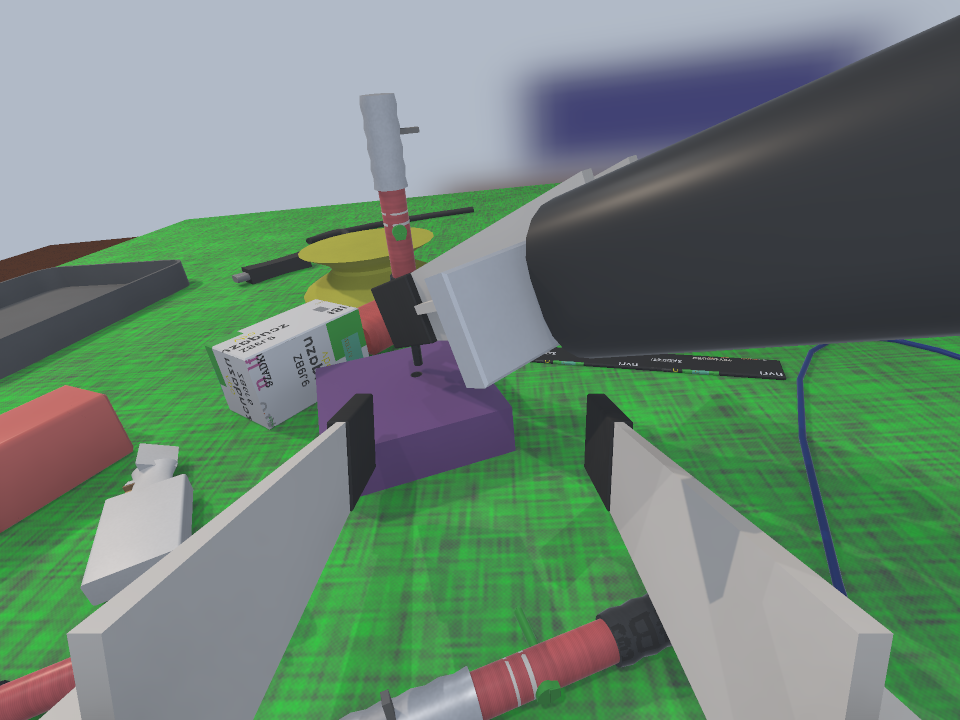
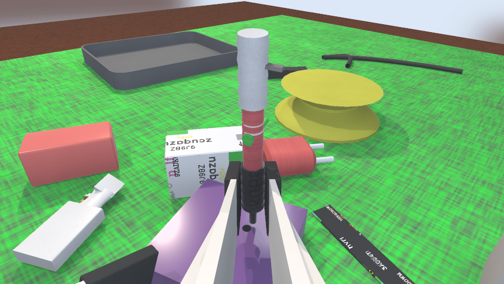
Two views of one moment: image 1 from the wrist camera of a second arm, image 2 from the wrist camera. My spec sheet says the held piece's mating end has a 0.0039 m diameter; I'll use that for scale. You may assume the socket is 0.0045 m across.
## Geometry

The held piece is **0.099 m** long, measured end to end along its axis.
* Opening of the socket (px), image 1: [416, 374]
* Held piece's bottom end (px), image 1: [418, 363]
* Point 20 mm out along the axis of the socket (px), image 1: [408, 330]
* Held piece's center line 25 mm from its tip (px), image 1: [410, 309]
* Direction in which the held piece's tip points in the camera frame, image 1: [0.06, 0.85, 0.53]
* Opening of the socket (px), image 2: [246, 228]
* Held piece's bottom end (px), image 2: [252, 221]
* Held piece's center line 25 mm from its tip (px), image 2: [252, 187]
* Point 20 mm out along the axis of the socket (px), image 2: [247, 199]
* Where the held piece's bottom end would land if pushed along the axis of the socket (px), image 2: [252, 225]
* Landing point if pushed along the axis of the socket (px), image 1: [419, 369]
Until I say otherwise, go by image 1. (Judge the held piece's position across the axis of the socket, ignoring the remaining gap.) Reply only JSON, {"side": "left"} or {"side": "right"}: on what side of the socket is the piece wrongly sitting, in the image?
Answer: {"side": "right"}
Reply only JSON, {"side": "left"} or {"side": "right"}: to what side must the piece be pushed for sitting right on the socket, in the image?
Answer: {"side": "left"}
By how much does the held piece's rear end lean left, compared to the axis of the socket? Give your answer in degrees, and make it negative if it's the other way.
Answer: -1.0
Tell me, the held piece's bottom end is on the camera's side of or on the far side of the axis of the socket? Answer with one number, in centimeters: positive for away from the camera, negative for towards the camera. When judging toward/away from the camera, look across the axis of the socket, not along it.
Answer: 0.35
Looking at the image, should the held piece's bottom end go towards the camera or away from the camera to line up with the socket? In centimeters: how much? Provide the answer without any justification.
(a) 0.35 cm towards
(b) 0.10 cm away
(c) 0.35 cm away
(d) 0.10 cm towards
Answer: a
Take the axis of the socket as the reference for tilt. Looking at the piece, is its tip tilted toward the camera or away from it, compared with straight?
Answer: away
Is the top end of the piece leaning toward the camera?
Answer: Yes
